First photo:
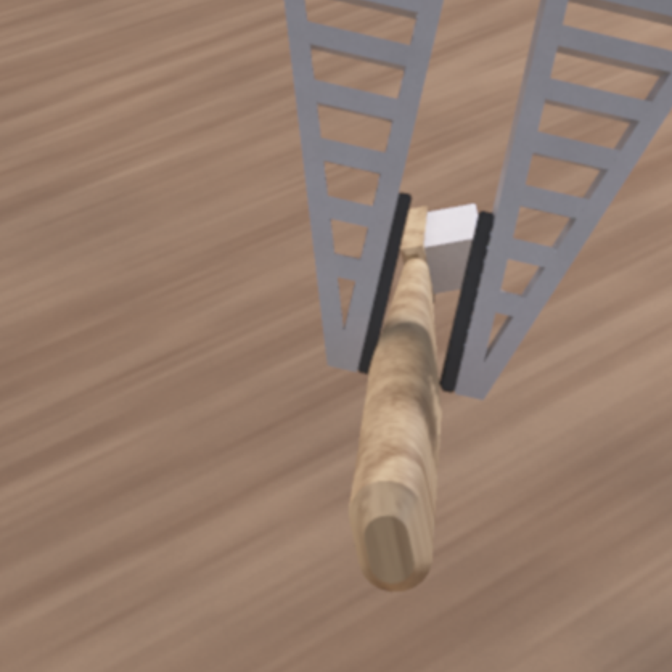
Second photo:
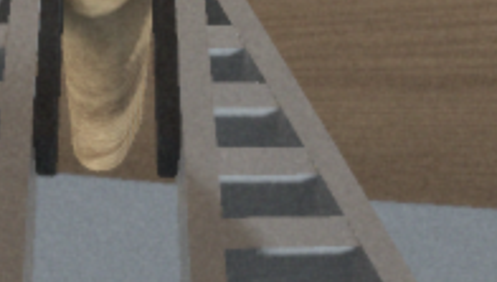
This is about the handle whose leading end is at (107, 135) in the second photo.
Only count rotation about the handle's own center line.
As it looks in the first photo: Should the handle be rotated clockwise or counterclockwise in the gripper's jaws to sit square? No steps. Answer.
clockwise
